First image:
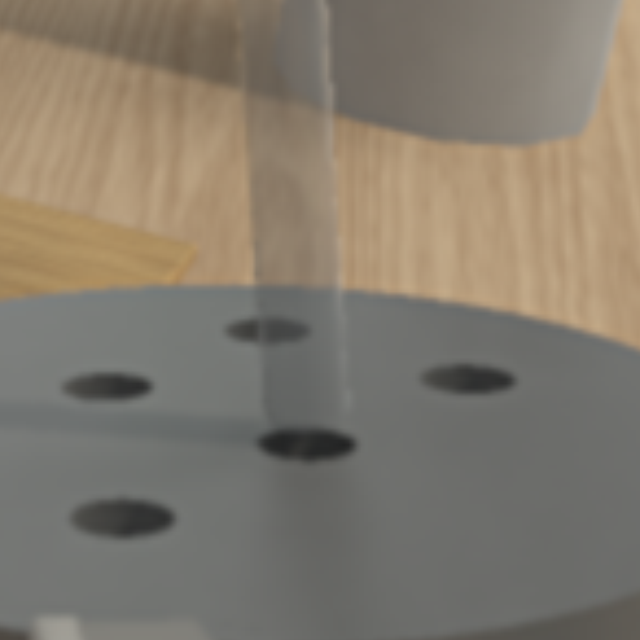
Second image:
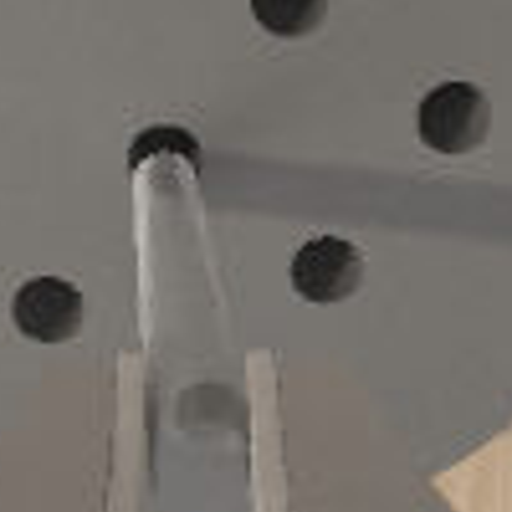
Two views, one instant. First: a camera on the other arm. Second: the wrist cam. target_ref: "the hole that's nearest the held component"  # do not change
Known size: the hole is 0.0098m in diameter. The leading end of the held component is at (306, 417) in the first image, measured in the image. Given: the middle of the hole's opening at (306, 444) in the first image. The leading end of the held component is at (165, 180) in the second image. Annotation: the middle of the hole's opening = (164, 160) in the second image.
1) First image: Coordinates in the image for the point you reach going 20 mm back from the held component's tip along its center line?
(294, 228)
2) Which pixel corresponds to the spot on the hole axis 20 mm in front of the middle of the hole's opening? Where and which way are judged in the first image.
(305, 248)
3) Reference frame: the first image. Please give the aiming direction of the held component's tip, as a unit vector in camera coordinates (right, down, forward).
[0.14, 0.94, 0.32]
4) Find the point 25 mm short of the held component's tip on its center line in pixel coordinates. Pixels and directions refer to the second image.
(173, 243)
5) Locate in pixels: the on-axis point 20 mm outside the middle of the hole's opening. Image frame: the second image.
(162, 222)
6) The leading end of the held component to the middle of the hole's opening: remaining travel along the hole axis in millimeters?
2.1 mm
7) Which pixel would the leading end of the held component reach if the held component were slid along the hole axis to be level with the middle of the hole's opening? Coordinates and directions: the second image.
(165, 174)
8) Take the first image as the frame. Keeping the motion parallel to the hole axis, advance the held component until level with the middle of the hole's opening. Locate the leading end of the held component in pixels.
(306, 437)
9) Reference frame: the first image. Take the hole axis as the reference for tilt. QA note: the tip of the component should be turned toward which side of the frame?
Left
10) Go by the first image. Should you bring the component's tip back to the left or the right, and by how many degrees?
The left, 3°
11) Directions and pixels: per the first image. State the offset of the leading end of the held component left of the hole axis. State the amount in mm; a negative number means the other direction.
0.0
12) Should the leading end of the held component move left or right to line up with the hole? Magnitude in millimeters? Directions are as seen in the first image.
0.0 mm
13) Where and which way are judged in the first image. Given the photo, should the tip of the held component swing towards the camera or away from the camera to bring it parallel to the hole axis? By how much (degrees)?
6 deg towards
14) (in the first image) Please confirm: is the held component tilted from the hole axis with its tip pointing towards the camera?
no
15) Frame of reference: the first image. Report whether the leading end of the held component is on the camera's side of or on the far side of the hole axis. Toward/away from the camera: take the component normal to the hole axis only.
far side
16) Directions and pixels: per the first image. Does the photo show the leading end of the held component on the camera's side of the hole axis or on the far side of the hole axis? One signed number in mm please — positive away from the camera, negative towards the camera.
1.9
